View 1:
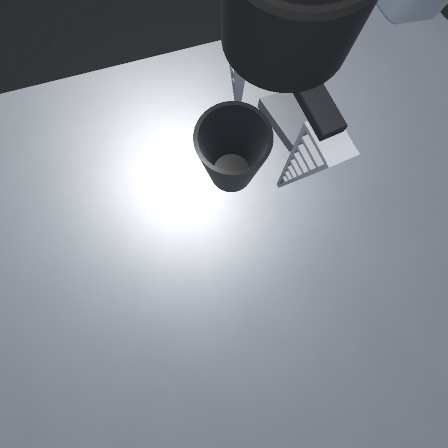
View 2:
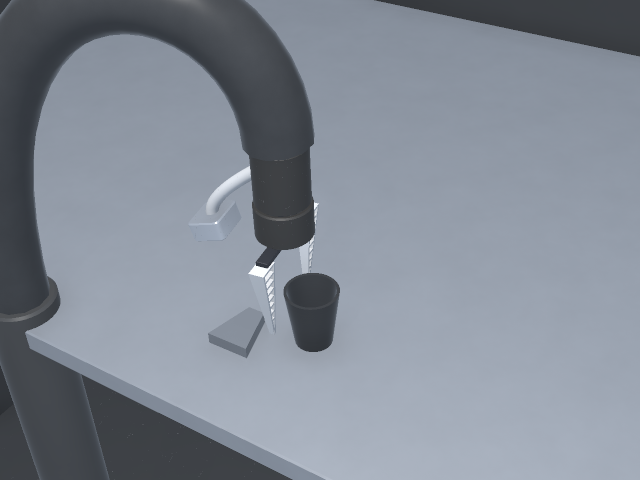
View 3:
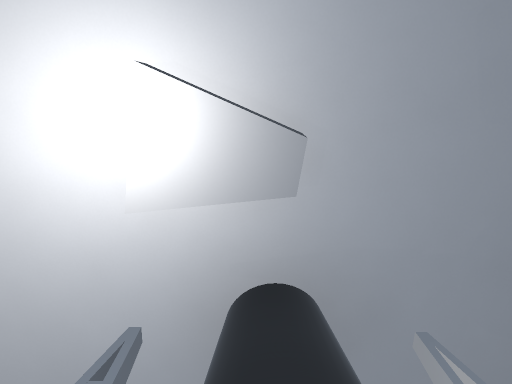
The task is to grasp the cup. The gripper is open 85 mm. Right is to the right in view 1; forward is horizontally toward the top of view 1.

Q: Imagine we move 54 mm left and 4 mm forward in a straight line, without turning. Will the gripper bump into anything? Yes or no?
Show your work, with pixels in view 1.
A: Path of the gripper's tip: (258, 141) to (198, 137)
Height above the table: 40 mm to 40 mm
After 22 mm, a finger hits the cup at (253, 169).
Answer: Yes
